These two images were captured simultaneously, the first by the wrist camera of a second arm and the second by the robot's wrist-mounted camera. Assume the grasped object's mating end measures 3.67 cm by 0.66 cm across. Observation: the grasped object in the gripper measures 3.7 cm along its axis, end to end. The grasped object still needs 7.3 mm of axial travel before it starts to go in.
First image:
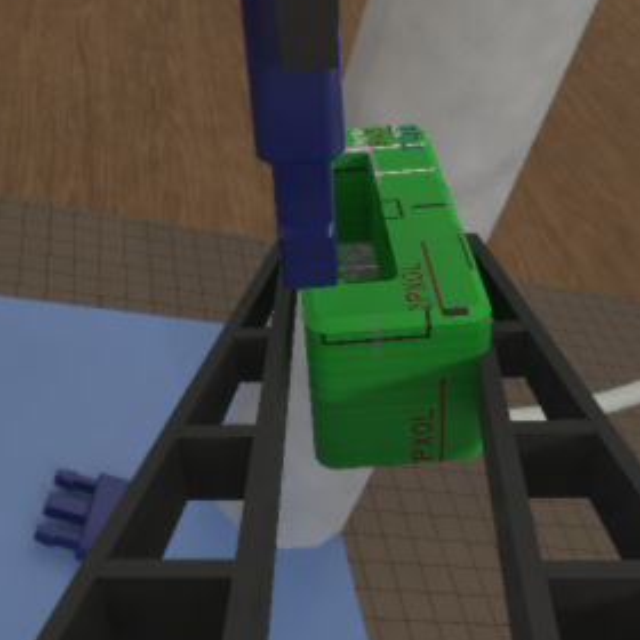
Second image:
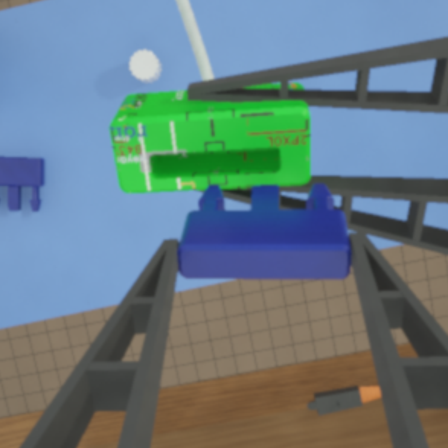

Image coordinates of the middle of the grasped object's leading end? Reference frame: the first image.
(307, 220)
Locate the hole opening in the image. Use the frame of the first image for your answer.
(355, 210)
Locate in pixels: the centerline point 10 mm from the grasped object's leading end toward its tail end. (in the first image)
(302, 151)
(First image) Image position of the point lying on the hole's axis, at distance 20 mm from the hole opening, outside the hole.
(350, 83)
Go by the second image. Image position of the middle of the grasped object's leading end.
(265, 195)
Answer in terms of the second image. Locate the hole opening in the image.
(214, 163)
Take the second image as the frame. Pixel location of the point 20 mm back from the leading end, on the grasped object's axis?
(264, 229)
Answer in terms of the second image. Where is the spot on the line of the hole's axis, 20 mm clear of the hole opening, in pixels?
(210, 193)
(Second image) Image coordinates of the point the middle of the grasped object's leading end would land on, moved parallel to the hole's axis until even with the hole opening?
(265, 184)
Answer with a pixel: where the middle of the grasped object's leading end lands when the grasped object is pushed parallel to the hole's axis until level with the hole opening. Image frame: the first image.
(310, 267)
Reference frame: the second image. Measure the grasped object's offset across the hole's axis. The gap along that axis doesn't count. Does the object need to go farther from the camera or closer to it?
Closer to the camera, by 6 mm.
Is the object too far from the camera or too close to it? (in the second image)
Too far from the camera, by 6 mm.
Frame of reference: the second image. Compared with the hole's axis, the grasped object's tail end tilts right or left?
Left
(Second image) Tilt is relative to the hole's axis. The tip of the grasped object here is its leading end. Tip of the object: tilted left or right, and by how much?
Right by 2°
